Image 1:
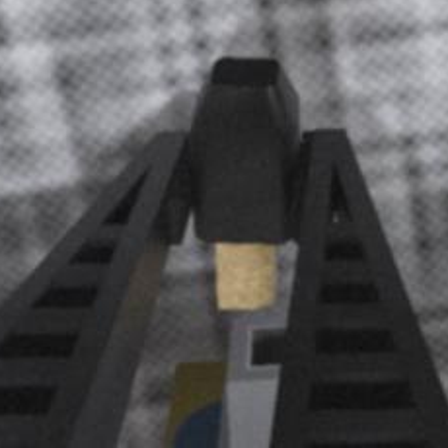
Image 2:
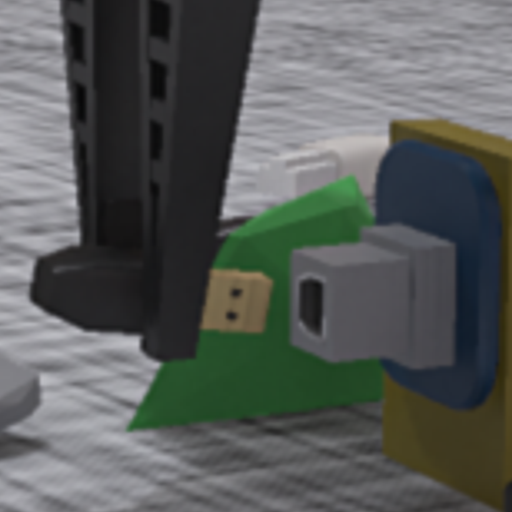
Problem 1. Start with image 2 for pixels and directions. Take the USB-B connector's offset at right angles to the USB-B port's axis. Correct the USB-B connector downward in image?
Yes
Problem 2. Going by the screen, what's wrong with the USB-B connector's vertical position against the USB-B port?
It's high
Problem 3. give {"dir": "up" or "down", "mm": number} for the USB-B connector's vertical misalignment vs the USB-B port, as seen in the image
{"dir": "up", "mm": 1.5}
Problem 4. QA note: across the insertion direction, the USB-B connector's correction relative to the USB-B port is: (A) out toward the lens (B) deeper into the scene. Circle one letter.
B
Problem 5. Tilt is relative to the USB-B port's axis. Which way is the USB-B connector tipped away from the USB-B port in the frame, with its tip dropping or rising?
dropping
